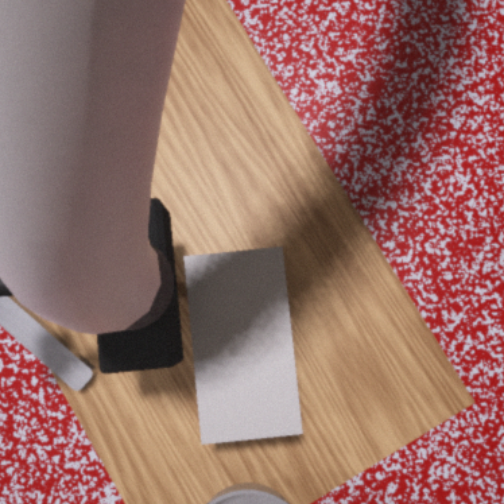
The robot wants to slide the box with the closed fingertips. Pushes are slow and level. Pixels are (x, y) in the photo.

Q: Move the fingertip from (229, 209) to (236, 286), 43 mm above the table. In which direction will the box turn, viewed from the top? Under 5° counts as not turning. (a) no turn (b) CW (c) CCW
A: a
